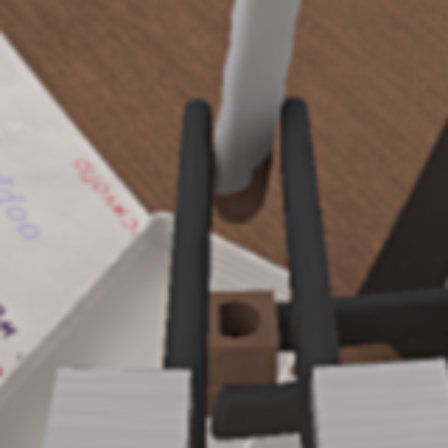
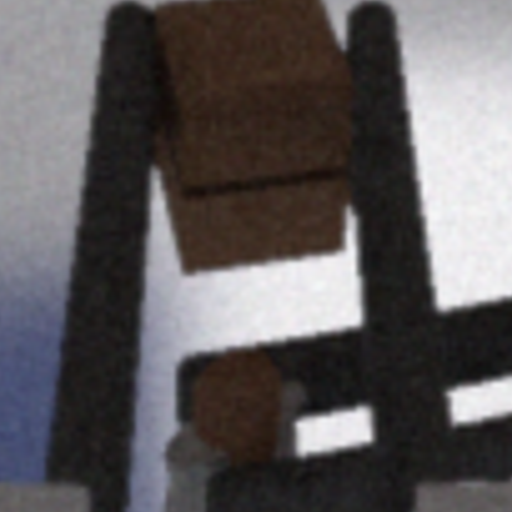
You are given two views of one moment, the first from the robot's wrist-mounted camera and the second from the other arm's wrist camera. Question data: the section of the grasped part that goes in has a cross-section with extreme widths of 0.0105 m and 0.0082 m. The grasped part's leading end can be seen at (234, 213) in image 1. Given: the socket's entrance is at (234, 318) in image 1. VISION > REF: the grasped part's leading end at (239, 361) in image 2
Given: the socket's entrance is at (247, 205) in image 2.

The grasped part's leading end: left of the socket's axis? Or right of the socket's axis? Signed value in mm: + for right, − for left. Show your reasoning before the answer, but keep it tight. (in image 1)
Tip at (234, 213), socket at (234, 318)
Gap along the axis ≈ 27.4 mm
Pushed straight in, it lands at (234, 318)
Its miss has a component of 0.5 px left
Scale that way ≈ 4.99 px/mm
Offset = 0.5 / 4.99 = 0.1 mm
Answer: -0.1
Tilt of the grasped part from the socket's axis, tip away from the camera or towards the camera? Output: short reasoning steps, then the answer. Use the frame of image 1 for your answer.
If it were straight, the grasped part would be seen about 52° from end-on
It's seen about 55° from end-on
Its rear end leans 55 - 52 = 3° away from the camera, so its tip points towards the camera
Answer: Towards
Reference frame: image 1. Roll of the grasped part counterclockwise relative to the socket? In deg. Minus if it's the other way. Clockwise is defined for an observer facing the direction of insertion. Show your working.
Across its tip, its midline runs from (222, 208) to (246, 219)
Matched to the socket, that would run from (220, 212) to (248, 215)
So it's rolled about 29° clockwise
Answer: -29
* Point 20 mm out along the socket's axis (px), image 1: (235, 244)
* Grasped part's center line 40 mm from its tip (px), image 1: (265, 19)
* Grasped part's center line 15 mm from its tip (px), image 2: (234, 446)
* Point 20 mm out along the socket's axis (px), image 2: (241, 323)
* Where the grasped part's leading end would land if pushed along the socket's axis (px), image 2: (246, 205)
